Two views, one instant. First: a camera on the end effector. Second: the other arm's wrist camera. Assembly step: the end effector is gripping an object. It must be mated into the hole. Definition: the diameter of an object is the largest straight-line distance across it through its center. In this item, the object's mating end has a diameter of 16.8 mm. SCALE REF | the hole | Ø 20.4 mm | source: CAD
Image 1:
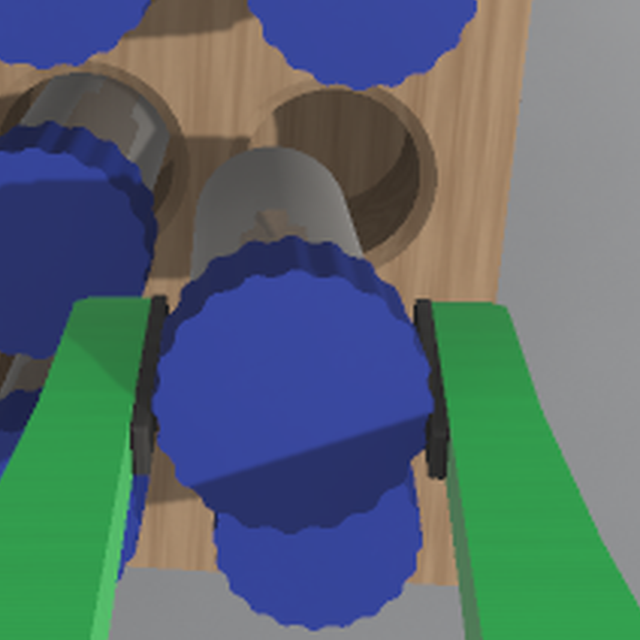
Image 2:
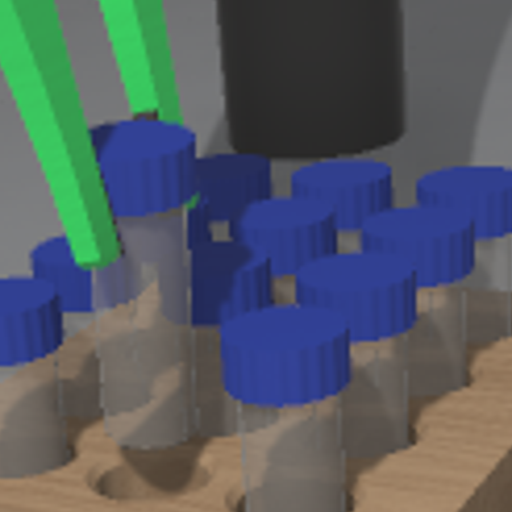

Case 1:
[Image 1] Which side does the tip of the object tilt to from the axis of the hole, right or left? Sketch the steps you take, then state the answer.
Tip at (271, 218)
50 mm back along its center line: (290, 383)
If it were straight, that would be at (259, 421)
The difference has a component of 31.6 px right
At about 12.85 px/mm, that's 31.6 / 12.85 = 2.5 mm
Its back end leans asin(2.5 / 50) = 3° that way, so its tip points left
Answer: left
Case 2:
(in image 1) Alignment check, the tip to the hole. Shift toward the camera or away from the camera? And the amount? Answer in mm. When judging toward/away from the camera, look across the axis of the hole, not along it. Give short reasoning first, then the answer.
Image 1: tip at (271, 218), hole at (332, 180)
Image 2: tip at (151, 430), hole at (152, 471)
Let g be the gap along the axis, d the offset away from image 1's camera, and s the offset to the right in image 1
s ≈ -6.9 mm
In image 1 it looks 3.7 mm out along the axis: 0.29 g + 0.95 d + 0.07 s = 3.7
In image 2 it looks 7.4 mm out along the axis: 0.9 g + 0.21 d - 0.38 s = 7.4
Solving: g = 4.6 mm, d = 3.0 mm
Answer: toward, 3.0 mm
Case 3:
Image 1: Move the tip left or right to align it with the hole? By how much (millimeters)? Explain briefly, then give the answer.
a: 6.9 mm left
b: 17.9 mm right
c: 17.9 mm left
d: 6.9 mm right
Tip at (271, 218), hole at (332, 180)
Gap along the axis ≈ 4.7 mm
Pushed straight in, it lands at (271, 205)
Its miss has a component of 60.3 px left
Scale that way ≈ 8.78 px/mm
Offset = 60.3 / 8.78 = 6.9 mm
Answer: d
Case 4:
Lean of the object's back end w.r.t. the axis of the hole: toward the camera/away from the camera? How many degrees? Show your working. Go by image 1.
If it were straight, the object would be seen about 19° from end-on
It's seen about 15° from end-on
Its back end leans 19 - 15 = 4° toward the camera, so its tip points away from the camera
Answer: toward, 4 degrees
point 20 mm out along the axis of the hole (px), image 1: (336, 238)
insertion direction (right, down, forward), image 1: [0.00, -0.32, 0.95]
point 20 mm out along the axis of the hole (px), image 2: (140, 368)
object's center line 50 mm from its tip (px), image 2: (133, 166)
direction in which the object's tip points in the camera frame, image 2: [0.07, 0.86, 0.50]
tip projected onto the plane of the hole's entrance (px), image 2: (153, 454)
